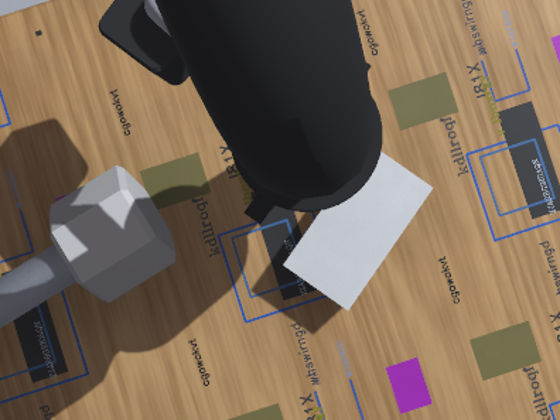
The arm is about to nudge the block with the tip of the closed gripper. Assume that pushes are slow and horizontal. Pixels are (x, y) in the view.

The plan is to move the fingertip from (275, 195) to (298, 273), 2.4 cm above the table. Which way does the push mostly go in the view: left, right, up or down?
down

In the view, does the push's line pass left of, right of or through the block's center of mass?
Left of it

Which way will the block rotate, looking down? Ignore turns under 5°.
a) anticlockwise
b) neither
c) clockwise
a
